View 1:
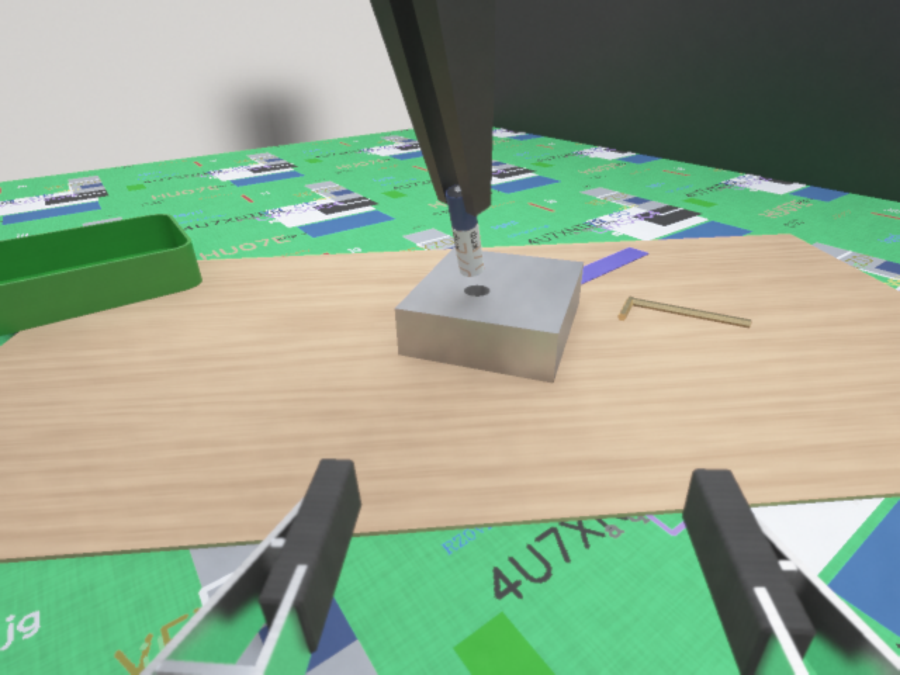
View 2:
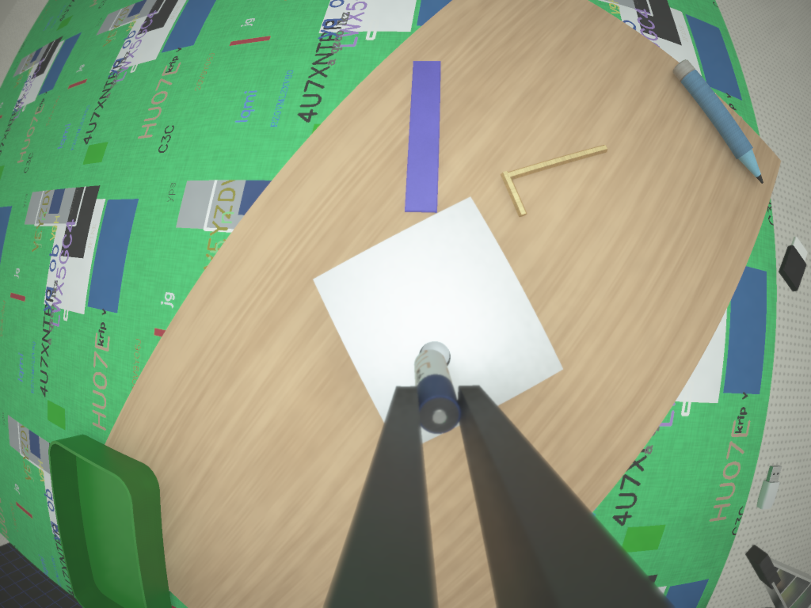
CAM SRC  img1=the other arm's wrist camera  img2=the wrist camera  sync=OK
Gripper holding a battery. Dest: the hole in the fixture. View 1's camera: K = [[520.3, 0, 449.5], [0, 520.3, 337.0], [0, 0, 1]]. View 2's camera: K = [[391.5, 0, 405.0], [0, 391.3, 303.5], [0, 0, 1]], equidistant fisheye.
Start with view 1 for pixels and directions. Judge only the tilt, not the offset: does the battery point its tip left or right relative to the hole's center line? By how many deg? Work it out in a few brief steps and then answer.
Tip at (471, 269)
50 mm back along its center line: (459, 190)
If it were straight, that would be at (472, 180)
The difference has a component of 12.4 px left
At about 1.96 px/mm, that's 12.4 / 1.96 = 6.3 mm
Its tail end leans asin(6.3 / 50) = 7° that way, so its tip points right
Answer: right, 7°
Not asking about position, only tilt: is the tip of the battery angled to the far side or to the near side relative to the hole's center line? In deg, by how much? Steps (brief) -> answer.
If it were straight, the battery would be seen about 67° from end-on
It's seen about 53° from end-on
Its tail end leans 67 - 53 = 14° to the near side, so its tip points to the far side
Answer: far side, 14°
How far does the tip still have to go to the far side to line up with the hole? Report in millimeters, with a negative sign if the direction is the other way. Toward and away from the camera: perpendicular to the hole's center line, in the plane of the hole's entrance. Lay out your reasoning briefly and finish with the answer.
Tip at (471, 269), hole at (477, 290)
Gap along the axis ≈ 13.5 mm
Pushed straight in, it lands at (471, 291)
Its miss has a component of 0.4 px to the near side
Scale that way ≈ 0.74 px/mm
Offset = 0.4 / 0.74 = 0.5 mm
Answer: 0.5
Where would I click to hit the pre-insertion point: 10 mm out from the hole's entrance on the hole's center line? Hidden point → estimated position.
(477, 274)
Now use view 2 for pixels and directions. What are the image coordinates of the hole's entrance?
(434, 357)
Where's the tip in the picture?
(430, 364)
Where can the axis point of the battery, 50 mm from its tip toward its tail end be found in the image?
(439, 415)
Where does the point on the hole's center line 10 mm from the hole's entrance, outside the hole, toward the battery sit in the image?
(434, 358)
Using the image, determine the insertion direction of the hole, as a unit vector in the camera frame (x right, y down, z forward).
[0.09, 0.08, 0.99]
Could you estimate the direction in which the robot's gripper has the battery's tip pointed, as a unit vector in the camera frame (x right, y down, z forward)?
[0.00, -0.19, 0.98]
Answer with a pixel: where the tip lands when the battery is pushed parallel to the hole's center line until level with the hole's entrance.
(430, 362)
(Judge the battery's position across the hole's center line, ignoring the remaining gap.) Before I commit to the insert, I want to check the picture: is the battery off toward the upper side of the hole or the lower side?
It's off toward the lower side in the picture.
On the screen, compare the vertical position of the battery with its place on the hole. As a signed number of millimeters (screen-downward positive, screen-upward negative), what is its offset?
+2.6 mm
